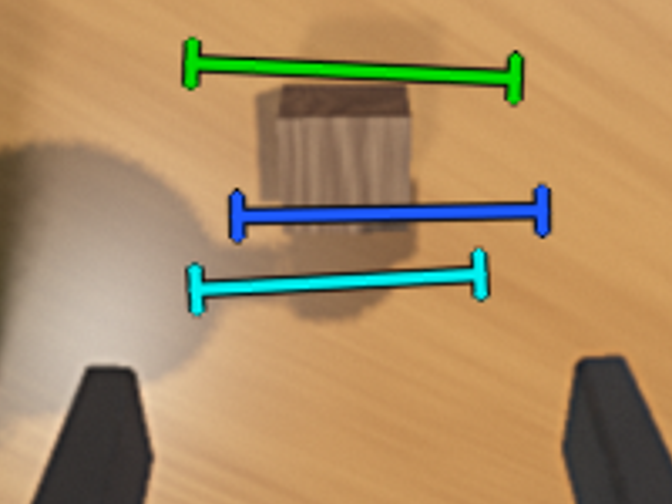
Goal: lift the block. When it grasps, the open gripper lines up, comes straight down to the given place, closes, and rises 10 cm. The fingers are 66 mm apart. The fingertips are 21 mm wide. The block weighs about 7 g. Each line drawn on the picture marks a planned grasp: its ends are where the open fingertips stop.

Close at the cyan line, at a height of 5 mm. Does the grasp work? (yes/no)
no
